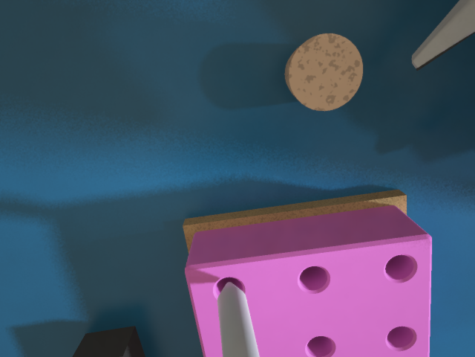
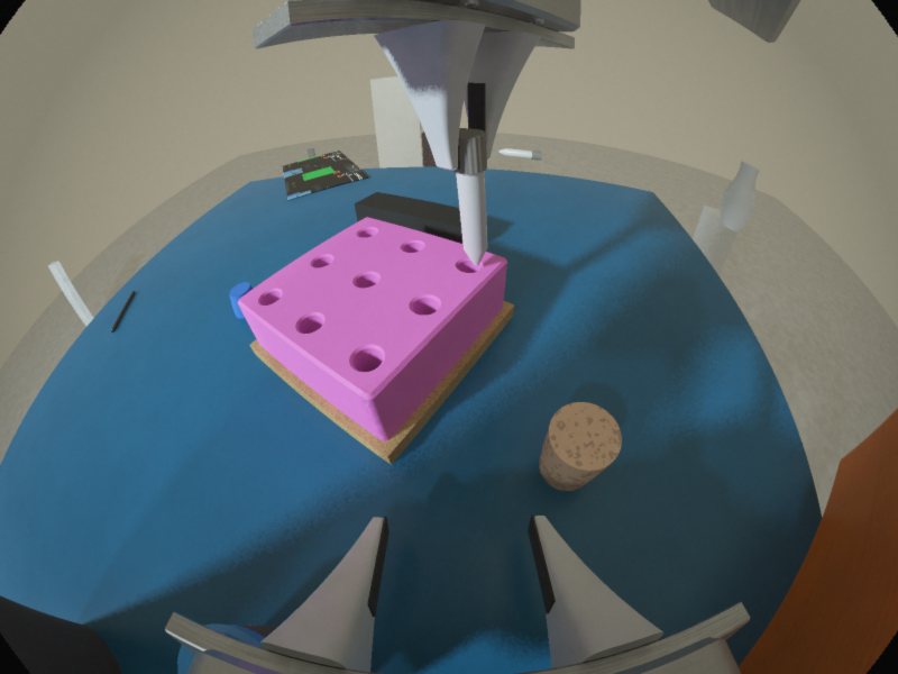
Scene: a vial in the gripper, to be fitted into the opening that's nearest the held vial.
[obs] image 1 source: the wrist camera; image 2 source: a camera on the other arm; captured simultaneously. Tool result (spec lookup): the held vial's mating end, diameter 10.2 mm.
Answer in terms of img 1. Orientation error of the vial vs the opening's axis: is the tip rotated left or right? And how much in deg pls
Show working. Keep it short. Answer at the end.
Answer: Tip at [229, 285]
30 mm back along its center line: [239, 345]
If it were straight, that would be at [226, 346]
The difference has a component of 12.2 px right
At about 3.43 px/mm, that's 12.2 / 3.43 = 3.6 mm
Its rear end leans asin(3.6 / 30) = 7° that way, so its tip points left
Final answer: left, 7 degrees
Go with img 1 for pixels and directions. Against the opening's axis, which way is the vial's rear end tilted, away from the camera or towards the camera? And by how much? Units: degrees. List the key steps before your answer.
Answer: Tip at [229, 285]
30 mm back along its center line: [239, 345]
If it were straight, that would be at [226, 346]
The difference has a component of 0.8 px towards the camera
At about 2.78 px/mm, that's 0.8 / 2.78 = 0.3 mm
Its rear end leans asin(0.3 / 30) = 1° that way, so its tip points away from the camera
Final answer: towards, 1 degree
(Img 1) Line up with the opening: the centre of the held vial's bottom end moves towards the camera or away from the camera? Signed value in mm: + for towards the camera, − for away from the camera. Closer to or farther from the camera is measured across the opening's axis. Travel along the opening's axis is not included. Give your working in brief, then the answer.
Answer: Img 1: tip at [229, 285], opening at [229, 290]
Img 2: tip at [476, 263], opening at [469, 265]
Let g be the gap along the axis, d the offset away from img 1's camera, and s the offset to the right in img 1
s ≈ -0.1 mm
In img 1 it looks -2.0 mm out along the axis: 0.58 g + 0.81 d = -2.0
In img 2 it looks 0.6 mm out along the axis: 0.84 g + 0.37 d - 0.41 s = 0.6
Solving: g = 2.6 mm, d = -4.3 mm
Final answer: -4.3
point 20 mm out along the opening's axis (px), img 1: [227, 327]
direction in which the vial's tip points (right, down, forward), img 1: [-0.12, -0.29, 0.95]
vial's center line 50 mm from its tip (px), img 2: [468, 155]
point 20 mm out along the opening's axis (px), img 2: [469, 225]
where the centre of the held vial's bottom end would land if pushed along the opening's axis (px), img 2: [476, 268]
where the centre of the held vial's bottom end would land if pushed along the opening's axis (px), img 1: [229, 280]
